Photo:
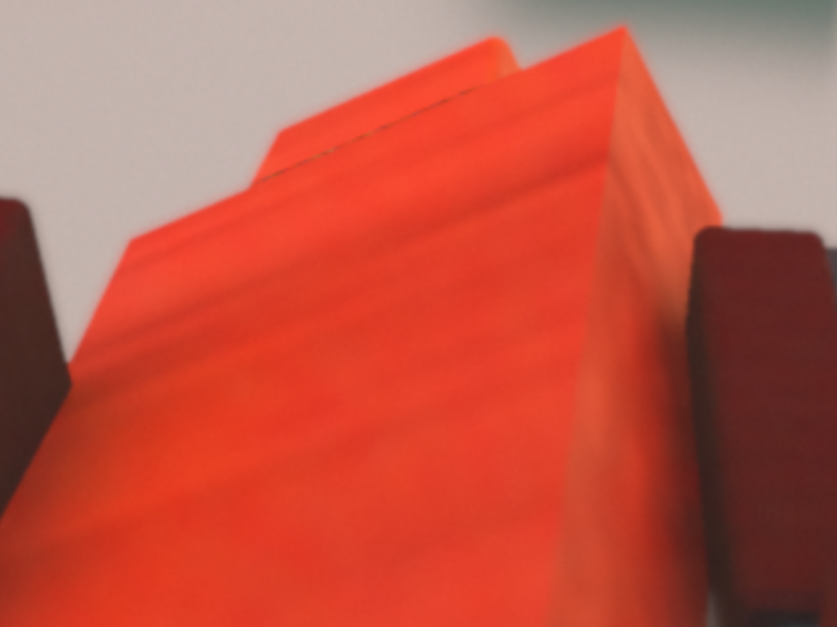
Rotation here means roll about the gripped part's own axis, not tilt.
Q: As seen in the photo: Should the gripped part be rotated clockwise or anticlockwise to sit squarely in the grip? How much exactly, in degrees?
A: 28° clockwise
